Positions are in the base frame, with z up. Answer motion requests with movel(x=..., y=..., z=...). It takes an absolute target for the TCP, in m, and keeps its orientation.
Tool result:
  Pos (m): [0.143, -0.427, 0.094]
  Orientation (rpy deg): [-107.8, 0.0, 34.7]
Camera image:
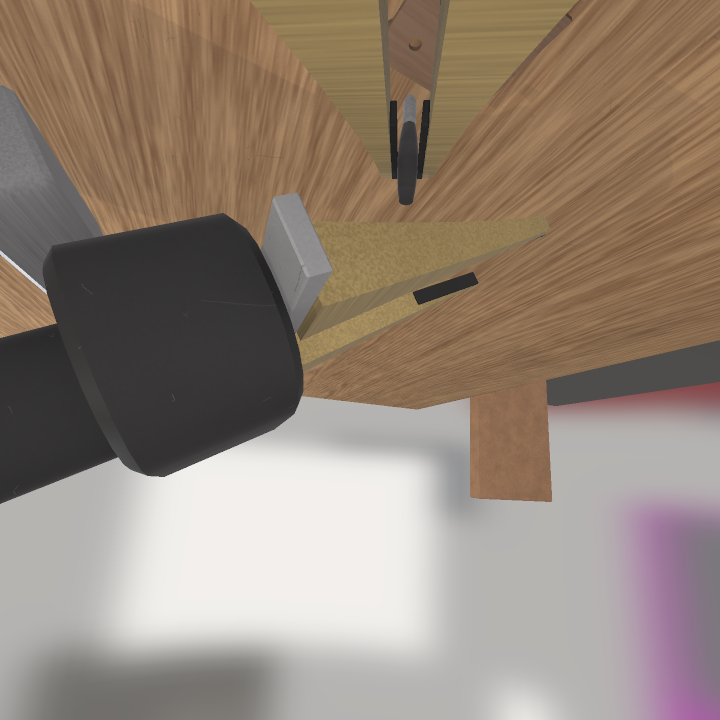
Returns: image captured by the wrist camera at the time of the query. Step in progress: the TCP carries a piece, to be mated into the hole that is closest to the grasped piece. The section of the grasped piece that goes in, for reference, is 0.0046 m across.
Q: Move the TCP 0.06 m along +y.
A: movel(x=0.143, y=-0.367, z=0.094)
